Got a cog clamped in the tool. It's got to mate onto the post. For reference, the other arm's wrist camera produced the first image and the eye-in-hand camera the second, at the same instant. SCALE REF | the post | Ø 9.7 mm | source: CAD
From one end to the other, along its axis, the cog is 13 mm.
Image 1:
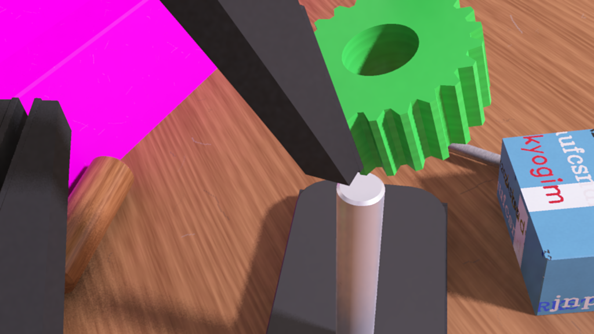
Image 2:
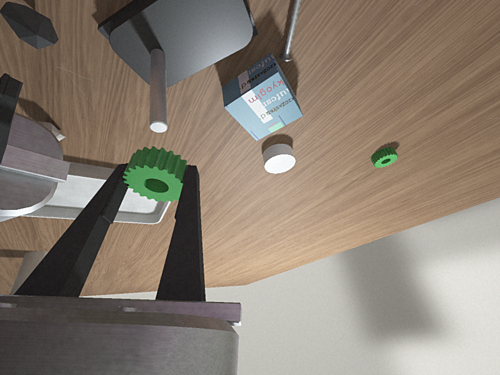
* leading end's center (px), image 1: (395, 104)
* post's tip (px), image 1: (360, 186)
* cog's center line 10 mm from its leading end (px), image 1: (383, 61)
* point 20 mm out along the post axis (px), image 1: (364, 107)
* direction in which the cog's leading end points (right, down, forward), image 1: [0.31, 0.64, 0.70]
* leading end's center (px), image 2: (162, 167)
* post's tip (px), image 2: (158, 127)
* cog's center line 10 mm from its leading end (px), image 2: (157, 182)
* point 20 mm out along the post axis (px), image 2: (158, 157)
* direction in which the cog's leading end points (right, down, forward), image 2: [0.03, -0.81, 0.59]
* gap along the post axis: 23.0 mm
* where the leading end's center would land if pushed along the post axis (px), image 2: (162, 134)
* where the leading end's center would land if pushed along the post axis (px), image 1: (387, 197)
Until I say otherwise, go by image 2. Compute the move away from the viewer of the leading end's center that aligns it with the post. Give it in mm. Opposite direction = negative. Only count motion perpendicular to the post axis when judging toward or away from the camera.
-5.7
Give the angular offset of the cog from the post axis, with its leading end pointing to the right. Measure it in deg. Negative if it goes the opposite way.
15
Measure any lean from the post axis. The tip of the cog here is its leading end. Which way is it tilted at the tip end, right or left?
right
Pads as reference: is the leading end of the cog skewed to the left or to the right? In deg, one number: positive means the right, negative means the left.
0
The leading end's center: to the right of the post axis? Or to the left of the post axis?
right
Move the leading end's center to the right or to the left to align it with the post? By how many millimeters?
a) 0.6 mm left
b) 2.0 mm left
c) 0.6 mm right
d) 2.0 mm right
b
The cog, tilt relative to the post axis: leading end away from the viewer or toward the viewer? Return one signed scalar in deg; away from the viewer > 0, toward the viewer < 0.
7
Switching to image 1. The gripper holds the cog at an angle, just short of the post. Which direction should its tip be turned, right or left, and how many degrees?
Left, 15 degrees
